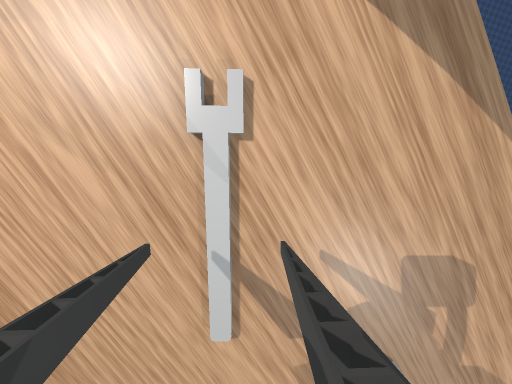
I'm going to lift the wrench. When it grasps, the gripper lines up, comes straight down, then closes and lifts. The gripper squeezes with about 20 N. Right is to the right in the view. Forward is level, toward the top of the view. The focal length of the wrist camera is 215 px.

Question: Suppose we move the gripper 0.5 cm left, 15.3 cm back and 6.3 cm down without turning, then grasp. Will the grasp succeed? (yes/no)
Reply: no

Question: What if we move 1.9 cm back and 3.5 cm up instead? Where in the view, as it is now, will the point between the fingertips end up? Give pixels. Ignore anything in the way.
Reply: (208, 303)

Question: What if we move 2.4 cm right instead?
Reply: (248, 247)

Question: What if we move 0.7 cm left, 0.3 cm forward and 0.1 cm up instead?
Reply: (205, 244)

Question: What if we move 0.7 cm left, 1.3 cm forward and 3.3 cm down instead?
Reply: (213, 217)

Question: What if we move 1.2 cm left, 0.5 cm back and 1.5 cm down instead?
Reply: (204, 245)

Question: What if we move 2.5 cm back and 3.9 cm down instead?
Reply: (223, 254)
